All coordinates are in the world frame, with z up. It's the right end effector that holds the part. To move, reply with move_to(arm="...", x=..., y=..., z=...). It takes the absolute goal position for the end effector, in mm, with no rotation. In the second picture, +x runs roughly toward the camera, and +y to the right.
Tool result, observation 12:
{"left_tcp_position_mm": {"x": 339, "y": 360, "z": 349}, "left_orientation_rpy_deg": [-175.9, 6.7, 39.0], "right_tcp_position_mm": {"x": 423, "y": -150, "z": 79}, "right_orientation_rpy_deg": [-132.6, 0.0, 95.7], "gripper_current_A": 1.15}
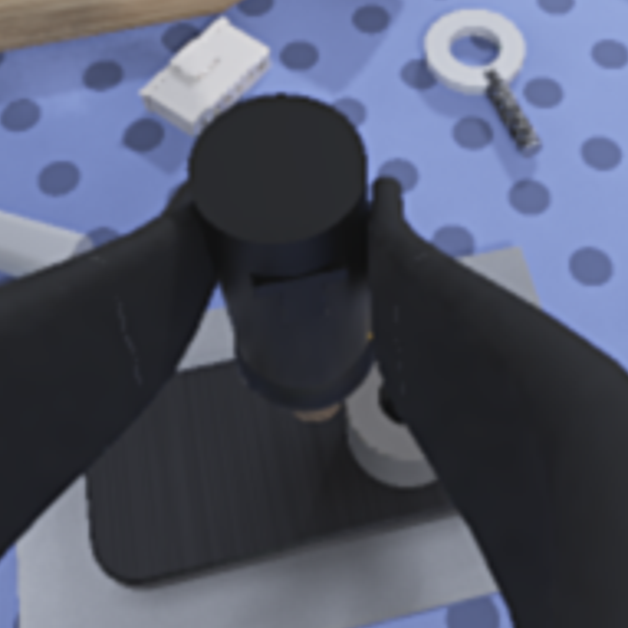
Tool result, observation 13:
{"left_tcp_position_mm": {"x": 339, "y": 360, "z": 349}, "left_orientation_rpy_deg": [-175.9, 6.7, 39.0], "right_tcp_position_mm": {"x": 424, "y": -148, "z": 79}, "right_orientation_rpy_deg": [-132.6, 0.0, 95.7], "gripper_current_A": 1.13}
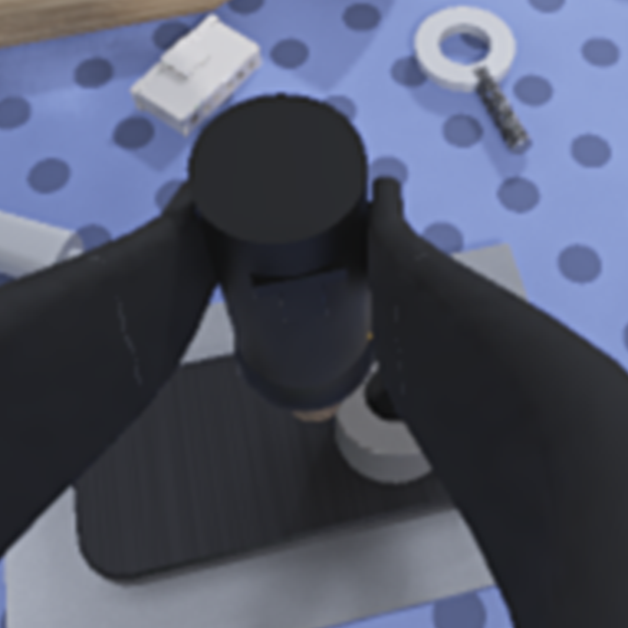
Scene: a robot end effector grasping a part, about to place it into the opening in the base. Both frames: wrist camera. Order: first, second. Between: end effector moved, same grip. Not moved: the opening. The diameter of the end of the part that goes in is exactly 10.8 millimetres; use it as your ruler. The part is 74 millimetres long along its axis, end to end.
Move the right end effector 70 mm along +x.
move_to(arm="right", x=494, y=-148, z=79)

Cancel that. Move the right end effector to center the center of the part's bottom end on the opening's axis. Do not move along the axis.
move_to(arm="right", x=423, y=-134, z=79)

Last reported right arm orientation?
[-132.6, 0.0, 95.7]
